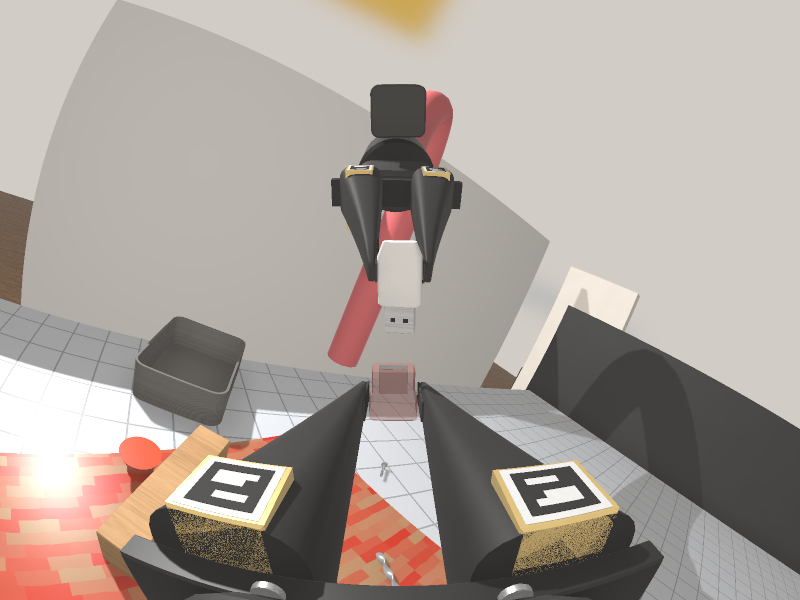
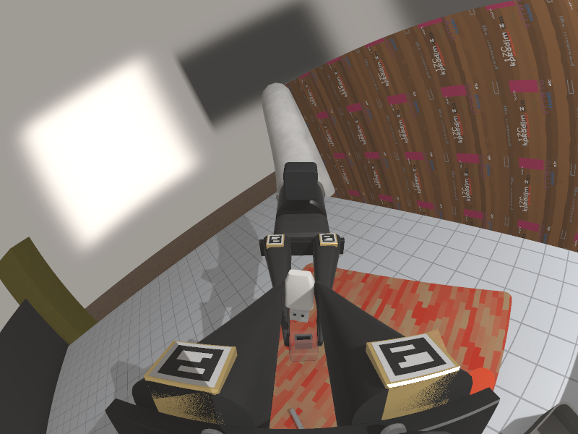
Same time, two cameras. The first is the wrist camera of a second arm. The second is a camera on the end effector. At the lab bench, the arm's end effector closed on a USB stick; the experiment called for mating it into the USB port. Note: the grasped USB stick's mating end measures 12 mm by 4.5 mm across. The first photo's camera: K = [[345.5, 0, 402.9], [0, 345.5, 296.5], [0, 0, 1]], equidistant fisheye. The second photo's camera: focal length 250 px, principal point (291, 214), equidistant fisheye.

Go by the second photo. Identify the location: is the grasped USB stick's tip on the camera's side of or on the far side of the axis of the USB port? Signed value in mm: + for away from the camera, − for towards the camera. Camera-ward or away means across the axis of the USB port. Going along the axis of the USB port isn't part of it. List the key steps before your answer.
The second photo: tip at (299, 319), USB port at (303, 336)
The first photo: tip at (400, 331), USB port at (393, 367)
Let g be the gap along the axis, d the offset away from the second photo's camera, and s the offset to the right in the second photo
s ≈ -2.5 mm
In the second photo it looks 12.2 mm out along the axis: 0.59 g + 0.8 d + 0.01 s = 12.2
In the first photo it looks 15.1 mm out along the axis: 0.92 g - 0.39 d - 0.01 s = 15.1
Solving: g = 17.4 mm, d = 2.4 mm
Final answer: 2.4

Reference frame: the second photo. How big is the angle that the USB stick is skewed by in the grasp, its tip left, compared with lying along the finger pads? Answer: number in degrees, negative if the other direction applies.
2

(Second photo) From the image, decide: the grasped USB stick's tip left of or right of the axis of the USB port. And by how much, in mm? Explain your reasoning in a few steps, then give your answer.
Tip at (299, 319), USB port at (303, 336)
Gap along the axis ≈ 17.4 mm
Pushed straight in, it lands at (299, 334)
Its miss has a component of 3.5 px left
Scale that way ≈ 1.41 px/mm
Offset = 3.5 / 1.41 = 2.5 mm
Final answer: 2.5 mm left

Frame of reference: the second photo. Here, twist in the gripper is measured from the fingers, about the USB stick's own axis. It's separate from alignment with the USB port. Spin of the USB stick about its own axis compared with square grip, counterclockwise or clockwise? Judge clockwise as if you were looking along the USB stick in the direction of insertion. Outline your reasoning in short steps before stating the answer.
Across its tip, its midline runs from (290, 317) to (308, 320)
Square in the fingers, that would run from (290, 319) to (308, 319)
So it's rolled about 13° clockwise
Final answer: clockwise

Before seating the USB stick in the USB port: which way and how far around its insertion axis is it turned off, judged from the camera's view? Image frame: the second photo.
clockwise 13°

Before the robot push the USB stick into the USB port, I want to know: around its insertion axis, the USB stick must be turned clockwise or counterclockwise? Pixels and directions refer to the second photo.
Counterclockwise

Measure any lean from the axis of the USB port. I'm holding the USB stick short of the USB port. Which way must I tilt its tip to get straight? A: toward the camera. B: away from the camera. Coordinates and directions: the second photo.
B
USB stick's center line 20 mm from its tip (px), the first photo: (399, 285)
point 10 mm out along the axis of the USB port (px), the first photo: (394, 346)
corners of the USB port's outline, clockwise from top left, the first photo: (379, 364), (407, 365), (408, 369), (379, 369)
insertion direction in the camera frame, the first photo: [-0.02, 0.98, 0.19]
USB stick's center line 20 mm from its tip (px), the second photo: (299, 296)
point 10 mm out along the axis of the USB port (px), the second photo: (303, 328)
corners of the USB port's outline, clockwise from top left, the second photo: (294, 334), (312, 333), (312, 339), (294, 340)
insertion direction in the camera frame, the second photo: [0.04, 0.90, 0.43]
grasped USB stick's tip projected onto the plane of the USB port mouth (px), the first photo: (399, 369)

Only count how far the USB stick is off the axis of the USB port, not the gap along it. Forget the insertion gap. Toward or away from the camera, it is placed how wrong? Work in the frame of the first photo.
Too much toward the camera

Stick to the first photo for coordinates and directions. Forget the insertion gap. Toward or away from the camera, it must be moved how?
Away from the camera
